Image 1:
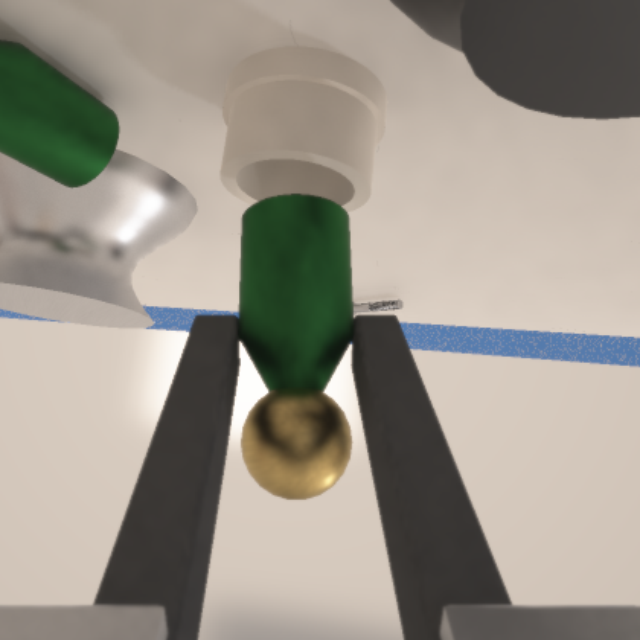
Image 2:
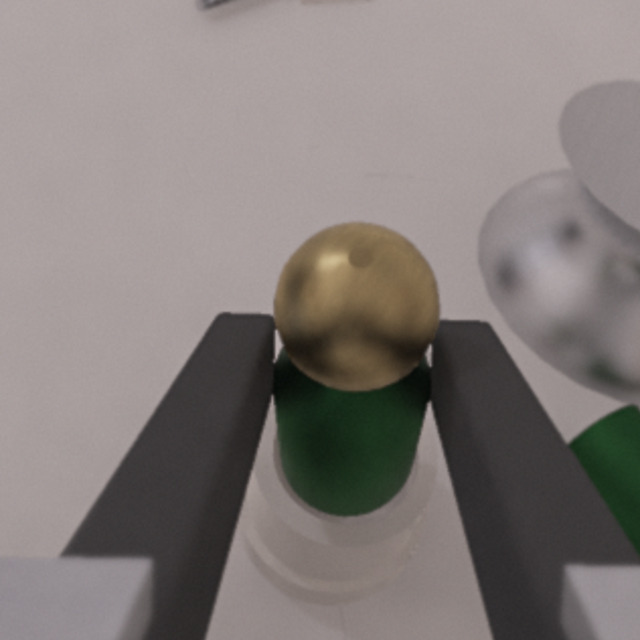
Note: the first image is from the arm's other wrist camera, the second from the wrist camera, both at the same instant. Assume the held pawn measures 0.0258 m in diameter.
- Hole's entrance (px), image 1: (295, 187)
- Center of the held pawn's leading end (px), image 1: (295, 220)
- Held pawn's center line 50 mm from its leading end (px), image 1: (296, 434)
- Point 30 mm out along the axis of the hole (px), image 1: (280, 302)
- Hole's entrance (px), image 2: (346, 449)
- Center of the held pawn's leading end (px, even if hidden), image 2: (347, 446)
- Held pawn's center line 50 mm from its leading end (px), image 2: (357, 310)
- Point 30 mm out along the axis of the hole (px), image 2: (371, 368)
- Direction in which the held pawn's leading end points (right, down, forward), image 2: [-0.07, 0.66, 0.75]
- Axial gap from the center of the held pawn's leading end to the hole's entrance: 11 mm
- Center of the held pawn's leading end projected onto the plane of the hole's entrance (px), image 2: (339, 472)
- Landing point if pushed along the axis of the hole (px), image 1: (300, 180)
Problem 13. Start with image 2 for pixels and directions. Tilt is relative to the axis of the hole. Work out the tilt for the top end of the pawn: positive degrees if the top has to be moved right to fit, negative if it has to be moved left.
+5°
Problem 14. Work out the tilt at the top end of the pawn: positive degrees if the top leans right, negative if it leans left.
-5°
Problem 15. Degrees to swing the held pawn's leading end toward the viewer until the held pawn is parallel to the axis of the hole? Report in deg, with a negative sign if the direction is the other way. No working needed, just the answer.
+8
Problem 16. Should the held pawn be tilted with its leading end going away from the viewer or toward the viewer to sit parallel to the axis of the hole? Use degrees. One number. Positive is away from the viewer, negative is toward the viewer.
-8
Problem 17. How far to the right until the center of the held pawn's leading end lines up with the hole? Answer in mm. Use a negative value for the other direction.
0
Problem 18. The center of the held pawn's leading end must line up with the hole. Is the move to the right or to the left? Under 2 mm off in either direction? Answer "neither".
neither
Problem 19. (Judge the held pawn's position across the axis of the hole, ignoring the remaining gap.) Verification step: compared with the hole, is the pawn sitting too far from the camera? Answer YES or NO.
NO
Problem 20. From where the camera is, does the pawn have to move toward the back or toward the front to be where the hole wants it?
back
